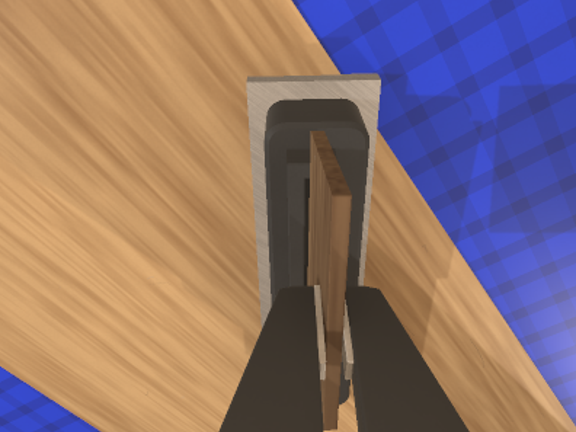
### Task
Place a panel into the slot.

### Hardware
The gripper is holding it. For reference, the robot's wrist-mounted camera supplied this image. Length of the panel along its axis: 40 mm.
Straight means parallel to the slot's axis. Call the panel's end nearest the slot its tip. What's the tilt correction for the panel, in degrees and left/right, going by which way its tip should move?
3° right
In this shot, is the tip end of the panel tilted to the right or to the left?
It's tilted to the left.
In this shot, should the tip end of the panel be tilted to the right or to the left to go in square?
It should be tilted to the right.
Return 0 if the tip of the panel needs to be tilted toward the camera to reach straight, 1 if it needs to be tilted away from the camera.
0
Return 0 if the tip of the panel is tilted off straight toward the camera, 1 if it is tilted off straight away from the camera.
1
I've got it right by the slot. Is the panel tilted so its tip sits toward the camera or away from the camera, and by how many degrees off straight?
Tip away from the camera, 6°
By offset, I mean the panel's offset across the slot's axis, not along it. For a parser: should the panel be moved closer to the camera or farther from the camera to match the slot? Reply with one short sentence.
It should be moved farther from the camera.
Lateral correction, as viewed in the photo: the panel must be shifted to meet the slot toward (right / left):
Left
